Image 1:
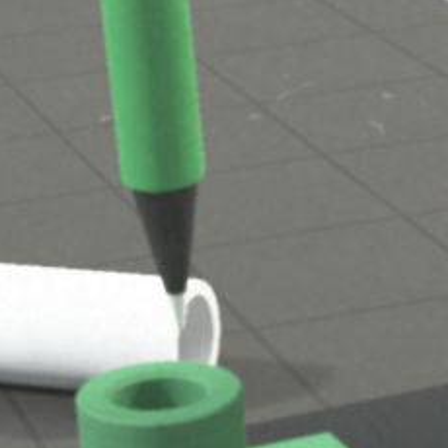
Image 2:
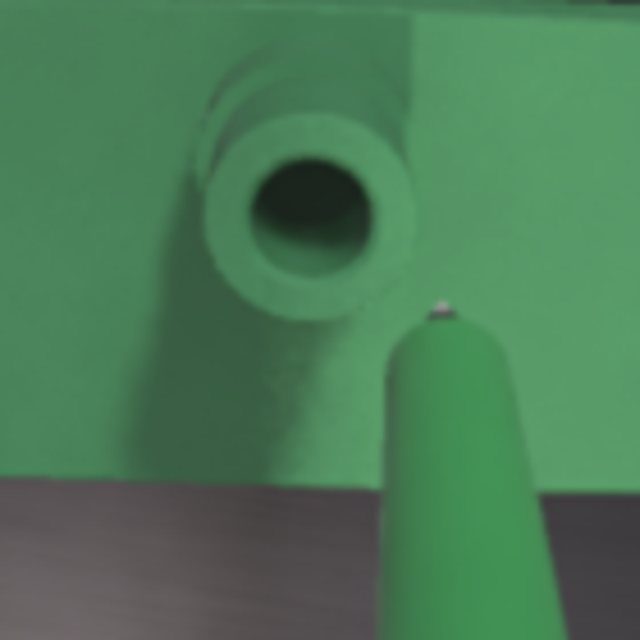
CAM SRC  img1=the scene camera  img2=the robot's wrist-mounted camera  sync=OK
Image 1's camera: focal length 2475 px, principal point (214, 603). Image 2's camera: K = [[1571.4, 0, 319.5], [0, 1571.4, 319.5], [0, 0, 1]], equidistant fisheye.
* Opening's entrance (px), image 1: (159, 390)
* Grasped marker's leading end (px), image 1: (180, 327)
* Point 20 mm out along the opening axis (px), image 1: (148, 249)
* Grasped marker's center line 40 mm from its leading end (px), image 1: (150, 54)
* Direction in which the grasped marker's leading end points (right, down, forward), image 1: [0.09, 0.85, 0.52]
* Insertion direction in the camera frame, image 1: [0.06, 0.89, 0.45]
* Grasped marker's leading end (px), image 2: (441, 308)
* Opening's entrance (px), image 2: (311, 221)
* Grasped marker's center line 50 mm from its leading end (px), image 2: (457, 490)
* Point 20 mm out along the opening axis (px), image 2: (314, 280)
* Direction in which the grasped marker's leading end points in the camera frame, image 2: [0.05, -0.28, 0.96]
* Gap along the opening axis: 3.0 mm
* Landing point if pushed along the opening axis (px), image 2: (438, 299)
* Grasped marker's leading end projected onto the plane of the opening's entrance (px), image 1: (181, 347)

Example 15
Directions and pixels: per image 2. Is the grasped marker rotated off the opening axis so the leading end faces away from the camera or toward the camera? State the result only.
Away

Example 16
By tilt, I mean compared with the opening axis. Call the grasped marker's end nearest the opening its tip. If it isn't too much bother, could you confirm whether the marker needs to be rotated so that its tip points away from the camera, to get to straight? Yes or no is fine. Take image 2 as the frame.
No

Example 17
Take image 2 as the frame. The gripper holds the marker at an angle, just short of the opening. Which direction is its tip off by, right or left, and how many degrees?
Right, 3 degrees

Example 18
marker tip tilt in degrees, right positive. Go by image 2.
3

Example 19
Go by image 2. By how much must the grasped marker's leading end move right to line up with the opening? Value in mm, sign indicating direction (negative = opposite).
-11.8

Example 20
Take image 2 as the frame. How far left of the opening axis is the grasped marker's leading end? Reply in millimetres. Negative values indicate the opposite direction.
-11.8

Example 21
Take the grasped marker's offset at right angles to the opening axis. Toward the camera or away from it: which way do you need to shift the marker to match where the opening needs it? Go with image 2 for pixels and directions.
Toward

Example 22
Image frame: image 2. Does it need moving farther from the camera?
No.
